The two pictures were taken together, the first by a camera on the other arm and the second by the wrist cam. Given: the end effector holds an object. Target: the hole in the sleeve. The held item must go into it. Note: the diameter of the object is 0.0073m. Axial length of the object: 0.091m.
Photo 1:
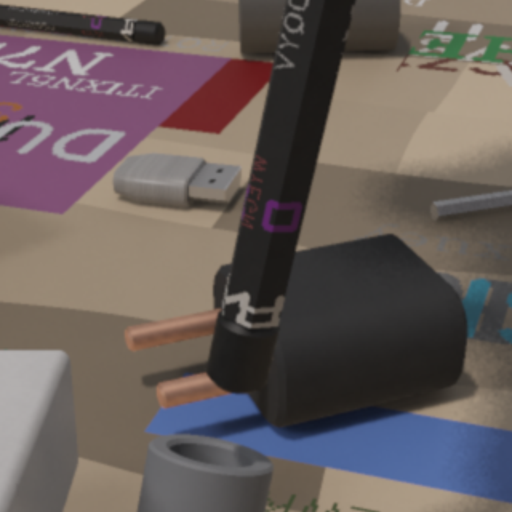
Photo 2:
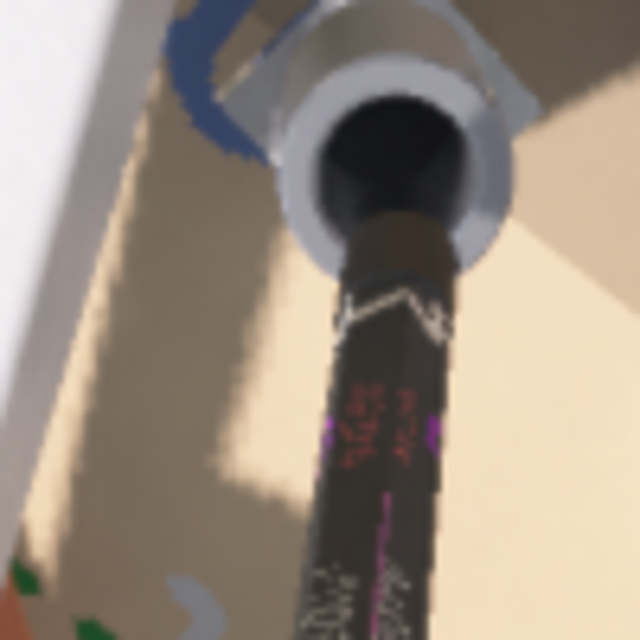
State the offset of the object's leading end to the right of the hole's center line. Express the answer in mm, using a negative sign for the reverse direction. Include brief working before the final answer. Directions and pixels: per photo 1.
Leading end at x=234, y=382, hole at x=212, y=452
Gap along the axis ≈ 9.6 mm
Pushed straight in, it lands at x=220, y=459
Its miss has a component of 9.2 px to the right
Scale that way ≈ 8.26 px/mm
Offset = 9.2 / 8.26 = 1.1 mm
Answer: 1.1
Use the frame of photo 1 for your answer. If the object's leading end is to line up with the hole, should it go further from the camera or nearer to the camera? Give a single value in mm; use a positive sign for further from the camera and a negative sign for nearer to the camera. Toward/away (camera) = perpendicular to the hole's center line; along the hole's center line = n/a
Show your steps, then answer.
Leading end at x=234, y=382, hole at x=212, y=452
Gap along the axis ≈ 9.6 mm
Pushed straight in, it lands at x=220, y=459
Its miss has a component of 5.9 px nearer to the camera
Scale that way ≈ 2.09 px/mm
Offset = 5.9 / 2.09 = 2.8 mm
Answer: 2.8
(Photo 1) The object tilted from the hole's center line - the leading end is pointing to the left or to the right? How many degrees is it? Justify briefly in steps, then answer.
Leading end at x=234, y=382
30 mm back along its center line: x=290, y=136
If it were straight, that would be at x=284, y=124
The difference has a component of 7.3 px to the right
At about 9.25 px/mm, that's 7.3 / 9.25 = 0.8 mm
Its back end leans asin(0.8 / 30) = 2° that way, so its leading end points to the left
Answer: 2 degrees left
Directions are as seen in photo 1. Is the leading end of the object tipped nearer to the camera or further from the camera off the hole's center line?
further
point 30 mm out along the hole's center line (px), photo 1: x=258, y=206
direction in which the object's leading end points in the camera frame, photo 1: [-0.21, 0.84, 0.51]
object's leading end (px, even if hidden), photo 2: x=401, y=257
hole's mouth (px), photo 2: x=397, y=178
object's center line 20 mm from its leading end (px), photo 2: x=382, y=432
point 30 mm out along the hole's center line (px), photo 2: x=418, y=279
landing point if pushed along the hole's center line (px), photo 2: x=395, y=226
